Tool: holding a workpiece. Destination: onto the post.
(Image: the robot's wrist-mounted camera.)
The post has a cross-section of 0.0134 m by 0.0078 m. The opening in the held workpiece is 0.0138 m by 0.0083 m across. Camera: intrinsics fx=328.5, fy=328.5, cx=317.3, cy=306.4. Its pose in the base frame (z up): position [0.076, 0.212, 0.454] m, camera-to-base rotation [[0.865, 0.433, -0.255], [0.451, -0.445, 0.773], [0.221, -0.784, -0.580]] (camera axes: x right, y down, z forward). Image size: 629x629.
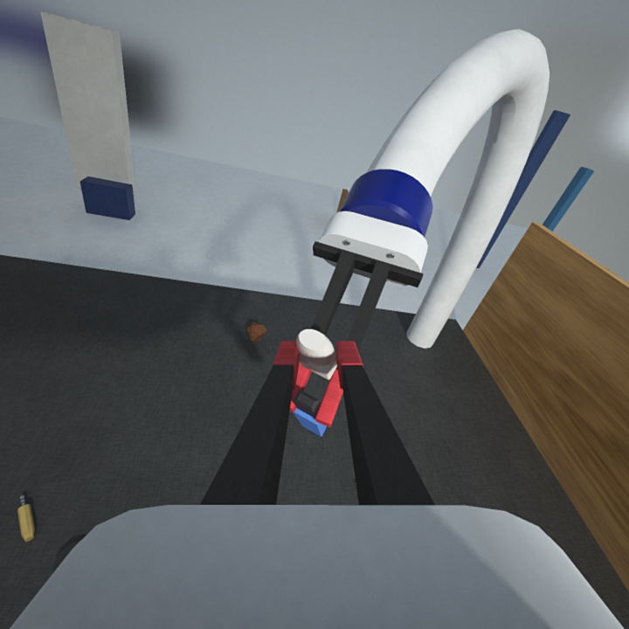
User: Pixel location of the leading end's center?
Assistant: x=320, y=362
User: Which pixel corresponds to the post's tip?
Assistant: x=305, y=400
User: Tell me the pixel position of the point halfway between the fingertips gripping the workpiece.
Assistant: x=317, y=351
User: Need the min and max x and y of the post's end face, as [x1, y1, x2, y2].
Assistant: [296, 393, 314, 407]
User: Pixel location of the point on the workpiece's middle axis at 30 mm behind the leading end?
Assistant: x=313, y=341
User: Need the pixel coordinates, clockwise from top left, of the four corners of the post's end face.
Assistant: x=300, y=393, x=314, y=401, x=311, y=407, x=296, y=399
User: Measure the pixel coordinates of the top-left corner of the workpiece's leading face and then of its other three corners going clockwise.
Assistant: x=312, y=346, x=340, y=360, x=329, y=380, x=300, y=365
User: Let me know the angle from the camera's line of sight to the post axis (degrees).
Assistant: 11.3°
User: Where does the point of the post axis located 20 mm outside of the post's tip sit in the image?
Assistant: x=302, y=392
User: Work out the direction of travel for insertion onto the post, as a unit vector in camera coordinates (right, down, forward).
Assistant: [0.04, 0.44, 0.90]
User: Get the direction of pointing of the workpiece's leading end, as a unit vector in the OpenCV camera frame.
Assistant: [0.12, 0.48, 0.87]
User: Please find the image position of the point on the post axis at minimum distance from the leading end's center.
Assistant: x=304, y=396
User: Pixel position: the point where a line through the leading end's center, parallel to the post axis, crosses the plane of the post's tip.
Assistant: x=321, y=368
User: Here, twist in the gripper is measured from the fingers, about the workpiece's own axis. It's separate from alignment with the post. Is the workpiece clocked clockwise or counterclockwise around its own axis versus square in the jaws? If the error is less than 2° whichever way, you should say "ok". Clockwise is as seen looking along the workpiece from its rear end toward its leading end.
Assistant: clockwise
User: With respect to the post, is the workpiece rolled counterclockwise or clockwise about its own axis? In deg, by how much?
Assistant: clockwise, 1.3°
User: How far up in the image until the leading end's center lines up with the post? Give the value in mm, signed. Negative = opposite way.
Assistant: -18.4
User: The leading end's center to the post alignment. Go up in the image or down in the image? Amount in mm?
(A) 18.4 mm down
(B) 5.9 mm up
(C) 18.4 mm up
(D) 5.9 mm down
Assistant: A
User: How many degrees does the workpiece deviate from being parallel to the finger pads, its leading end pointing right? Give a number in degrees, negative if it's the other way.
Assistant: +6.9
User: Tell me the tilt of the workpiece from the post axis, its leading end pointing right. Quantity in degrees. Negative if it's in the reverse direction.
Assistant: +4.5
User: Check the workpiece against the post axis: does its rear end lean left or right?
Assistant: left
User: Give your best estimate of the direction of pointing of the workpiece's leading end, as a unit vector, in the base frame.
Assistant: [0.09, 0.51, -0.86]
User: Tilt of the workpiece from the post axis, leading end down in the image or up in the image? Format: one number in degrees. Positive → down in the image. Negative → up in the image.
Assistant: +2.8
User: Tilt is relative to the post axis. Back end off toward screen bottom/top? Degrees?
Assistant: Toward screen top, 2.8°
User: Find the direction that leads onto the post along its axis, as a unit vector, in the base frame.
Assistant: [0.00, 0.51, -0.86]
